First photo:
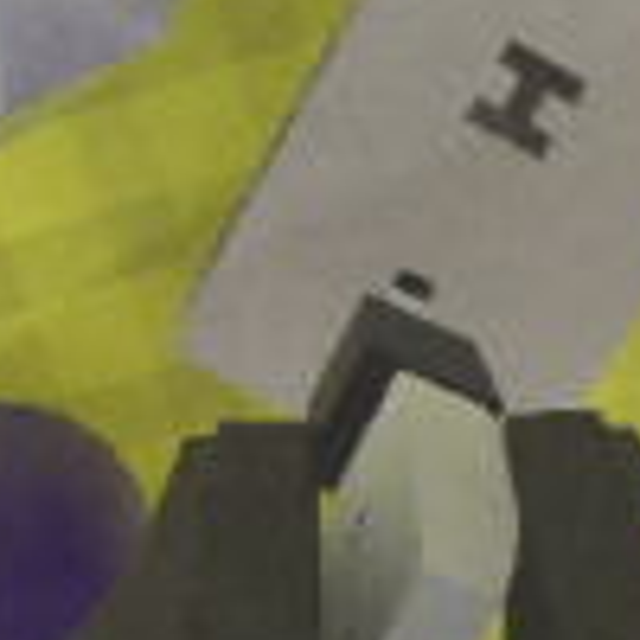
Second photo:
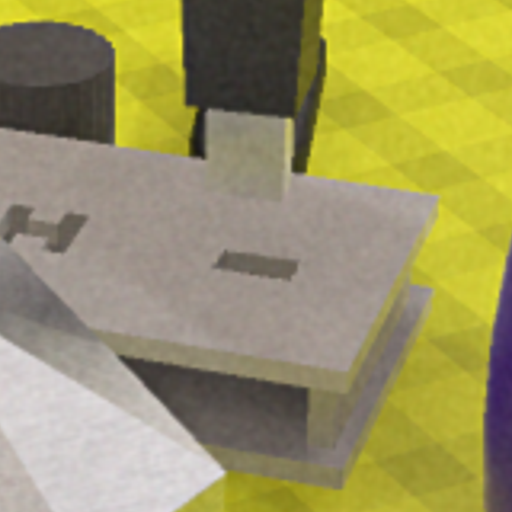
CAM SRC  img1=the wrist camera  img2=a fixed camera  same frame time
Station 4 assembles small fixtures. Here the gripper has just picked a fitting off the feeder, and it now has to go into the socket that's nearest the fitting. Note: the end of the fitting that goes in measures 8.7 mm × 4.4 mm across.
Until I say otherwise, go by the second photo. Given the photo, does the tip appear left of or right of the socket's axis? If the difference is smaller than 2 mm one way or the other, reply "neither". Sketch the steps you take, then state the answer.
Tip at x=248, y=189, socket at x=256, y=264
Gap along the axis ≈ 10.6 mm
Pushed straight in, it lands at x=245, y=272
Its miss has a component of 10.9 px left
Scale that way ≈ 8.96 px/mm
Offset = 10.9 / 8.96 = 1.2 mm
=> neither
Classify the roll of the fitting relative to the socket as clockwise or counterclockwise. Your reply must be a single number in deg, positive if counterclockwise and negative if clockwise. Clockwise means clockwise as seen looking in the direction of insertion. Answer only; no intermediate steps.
4
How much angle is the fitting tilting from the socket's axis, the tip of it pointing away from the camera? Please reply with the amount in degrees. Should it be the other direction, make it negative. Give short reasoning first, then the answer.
Tip at x=248, y=189
20 mm back along its center line: x=253, y=24
If it were straight, that would be at x=253, y=24
The difference has a component of 0.0 px away from the camera
At about 4.05 px/mm, that's 0.0 / 4.05 = 0.0 mm
Its tail end leans asin(0.0 / 20) = 0° that way
=> 0
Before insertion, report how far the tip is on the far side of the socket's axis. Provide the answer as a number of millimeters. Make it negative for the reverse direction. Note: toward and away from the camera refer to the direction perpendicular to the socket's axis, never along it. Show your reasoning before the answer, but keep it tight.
The second photo: tip at x=248, y=189, socket at x=256, y=264
The first photo: tip at x=387, y=330, socket at x=399, y=313
Let g be the gap along the axis, d the offset away from the second photo's camera, and s the offset to the right in the second photo
s ≈ -1.2 mm
In the second photo it looks 8.2 mm out along the axis: 0.87 g + 0.49 d = 8.2
In the first photo it looks -1.4 mm across the axis (right is positive): 0.93 d - 0.37 s = -1.4
Solving: g = 10.5 mm, d = -2.0 mm
=> -2.0
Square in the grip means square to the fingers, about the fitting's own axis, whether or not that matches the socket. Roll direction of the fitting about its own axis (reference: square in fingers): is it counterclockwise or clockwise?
clockwise
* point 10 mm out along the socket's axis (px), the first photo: x=403, y=344
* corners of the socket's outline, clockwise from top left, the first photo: x=401, y=268, x=439, y=288, x=397, y=358, x=359, y=338
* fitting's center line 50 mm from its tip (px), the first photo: x=409, y=532
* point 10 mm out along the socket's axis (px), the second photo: x=259, y=185
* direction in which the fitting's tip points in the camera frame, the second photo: [0.01, 0.85, 0.52]
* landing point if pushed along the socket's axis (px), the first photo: x=384, y=298
